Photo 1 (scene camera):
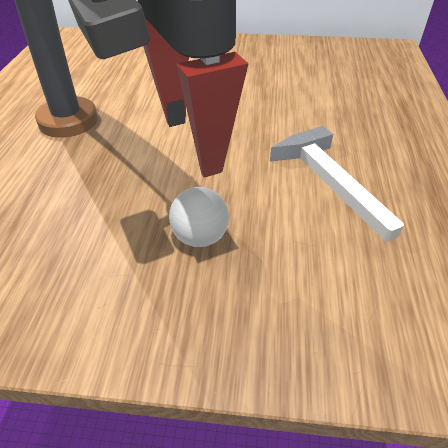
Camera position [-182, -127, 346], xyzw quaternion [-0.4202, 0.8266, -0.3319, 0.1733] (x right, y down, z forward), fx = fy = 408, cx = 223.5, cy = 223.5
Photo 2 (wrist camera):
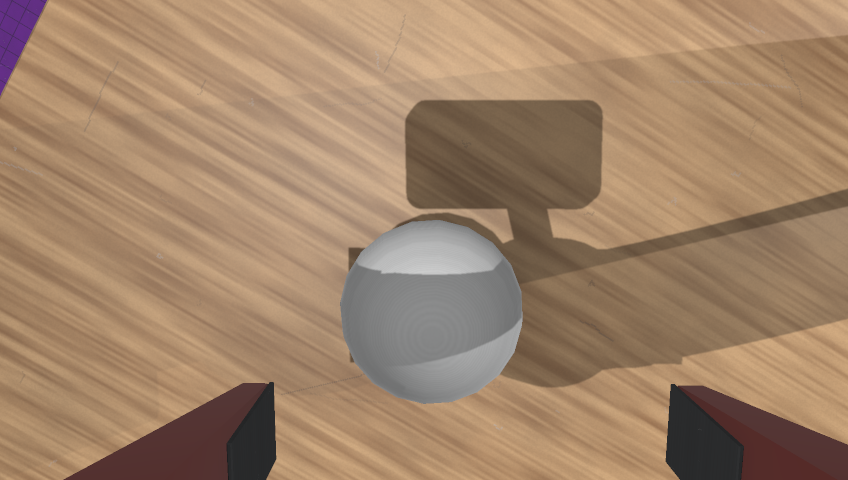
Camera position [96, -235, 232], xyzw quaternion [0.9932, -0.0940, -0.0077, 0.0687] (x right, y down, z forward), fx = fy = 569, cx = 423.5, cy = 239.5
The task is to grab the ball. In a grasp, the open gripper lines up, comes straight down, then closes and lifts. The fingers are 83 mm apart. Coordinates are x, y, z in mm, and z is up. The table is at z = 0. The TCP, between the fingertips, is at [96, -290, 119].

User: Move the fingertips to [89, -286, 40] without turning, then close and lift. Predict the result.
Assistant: It's held firmly, and lifts cleanly.
